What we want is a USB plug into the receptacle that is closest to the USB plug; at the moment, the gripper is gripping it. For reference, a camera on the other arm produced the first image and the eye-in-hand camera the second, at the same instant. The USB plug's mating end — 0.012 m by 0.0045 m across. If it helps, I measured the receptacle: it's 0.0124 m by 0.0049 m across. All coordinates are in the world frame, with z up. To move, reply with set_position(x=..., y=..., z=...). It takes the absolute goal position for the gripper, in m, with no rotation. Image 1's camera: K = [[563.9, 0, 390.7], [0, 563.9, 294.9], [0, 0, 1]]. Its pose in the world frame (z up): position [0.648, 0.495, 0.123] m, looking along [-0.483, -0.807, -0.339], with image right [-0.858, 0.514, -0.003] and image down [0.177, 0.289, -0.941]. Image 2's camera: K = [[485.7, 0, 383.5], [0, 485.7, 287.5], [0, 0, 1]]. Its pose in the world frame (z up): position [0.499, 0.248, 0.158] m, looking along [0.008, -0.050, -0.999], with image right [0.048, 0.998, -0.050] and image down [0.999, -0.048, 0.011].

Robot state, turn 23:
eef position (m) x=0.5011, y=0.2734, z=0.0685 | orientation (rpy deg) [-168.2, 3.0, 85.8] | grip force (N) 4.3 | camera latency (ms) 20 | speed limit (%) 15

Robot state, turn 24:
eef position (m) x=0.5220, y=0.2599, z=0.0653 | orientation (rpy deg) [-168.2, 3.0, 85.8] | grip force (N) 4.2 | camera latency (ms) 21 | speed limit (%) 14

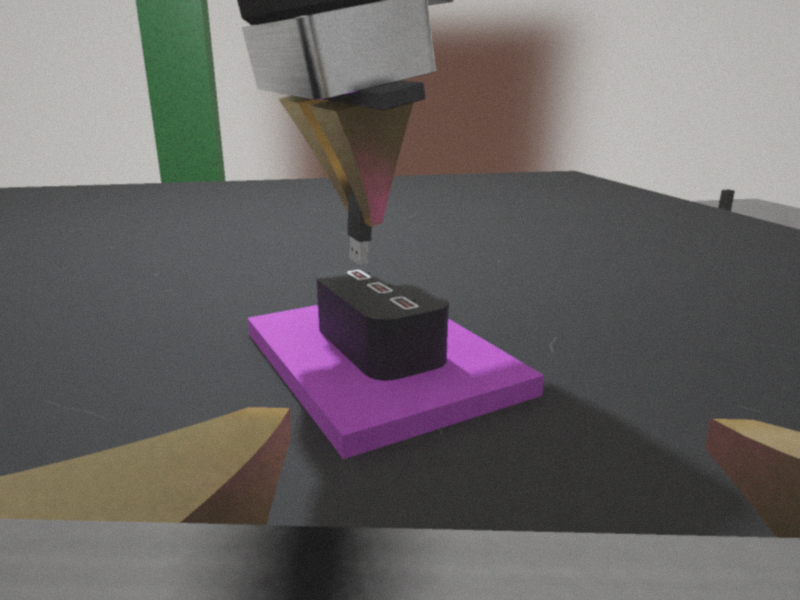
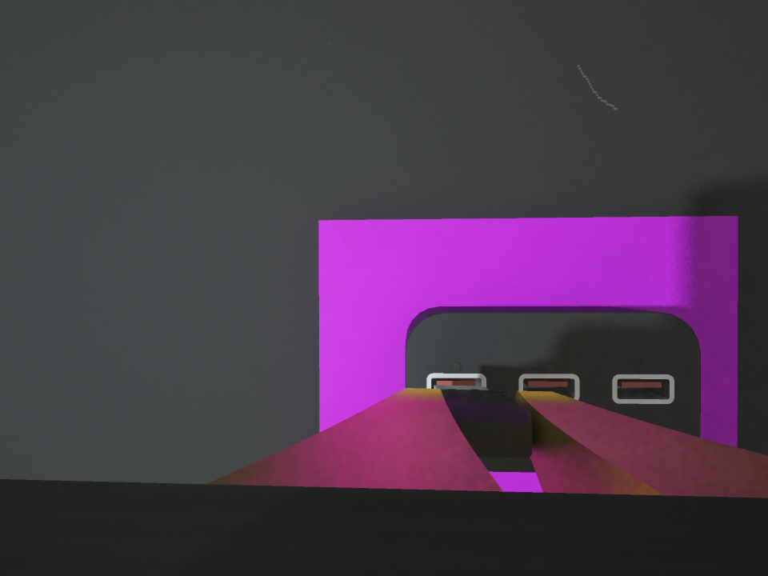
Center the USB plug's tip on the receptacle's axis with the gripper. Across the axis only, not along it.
set_position(x=0.5218, y=0.2599, z=0.0653)

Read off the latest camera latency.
21 ms

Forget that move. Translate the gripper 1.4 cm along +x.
set_position(x=0.5360, y=0.2599, z=0.0653)

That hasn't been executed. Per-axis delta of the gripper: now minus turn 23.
x=0.0209, y=-0.0135, z=-0.0032

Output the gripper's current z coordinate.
0.0653
